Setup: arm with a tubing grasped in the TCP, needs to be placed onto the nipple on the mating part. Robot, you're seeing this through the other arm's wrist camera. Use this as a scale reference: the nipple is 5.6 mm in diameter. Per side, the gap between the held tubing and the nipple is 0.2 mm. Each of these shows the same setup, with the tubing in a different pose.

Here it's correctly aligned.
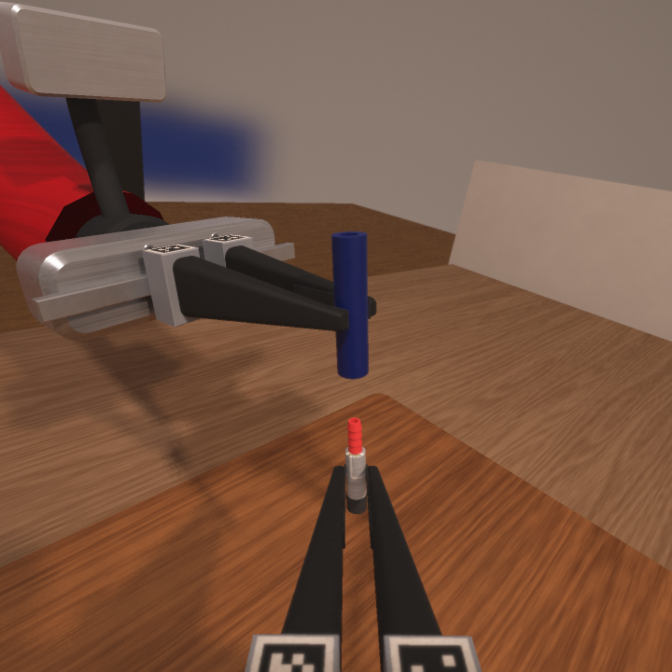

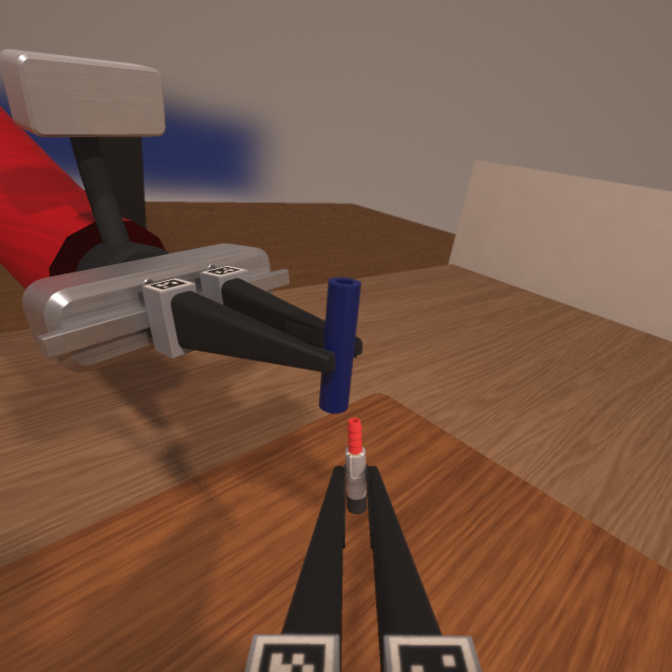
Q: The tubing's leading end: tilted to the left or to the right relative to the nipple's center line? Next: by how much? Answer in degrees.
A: left, 7°
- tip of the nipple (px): (354, 420)
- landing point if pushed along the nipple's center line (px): (334, 416)
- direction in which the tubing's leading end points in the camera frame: [-0.08, 0.92, 0.38]

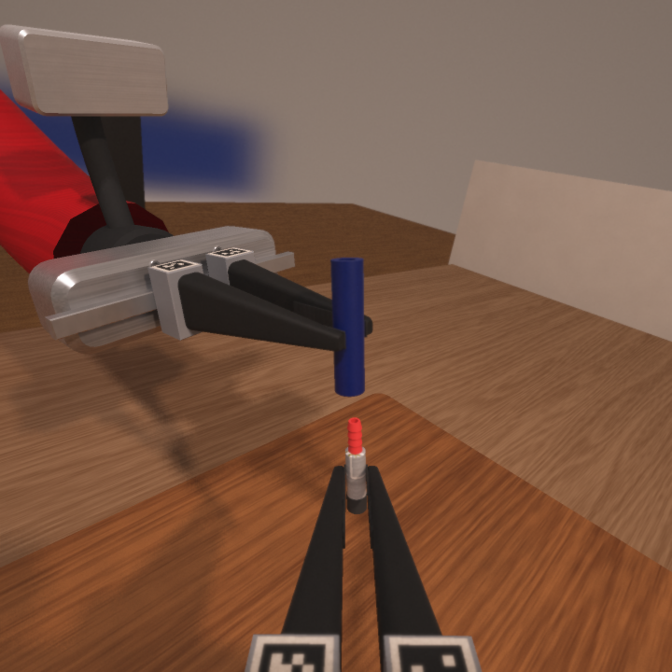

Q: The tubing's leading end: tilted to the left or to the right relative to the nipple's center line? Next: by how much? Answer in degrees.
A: left, 1°
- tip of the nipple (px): (354, 420)
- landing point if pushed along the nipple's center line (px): (350, 416)
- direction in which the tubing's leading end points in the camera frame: [0.03, 0.96, 0.29]

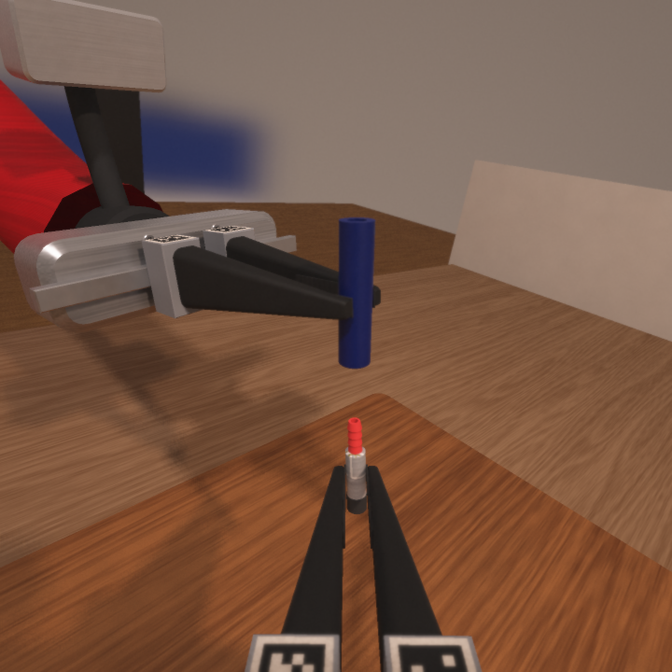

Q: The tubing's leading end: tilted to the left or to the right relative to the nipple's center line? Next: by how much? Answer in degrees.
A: left, 2°
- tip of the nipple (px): (354, 420)
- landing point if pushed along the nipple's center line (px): (355, 422)
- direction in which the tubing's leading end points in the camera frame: [0.00, 0.92, 0.39]
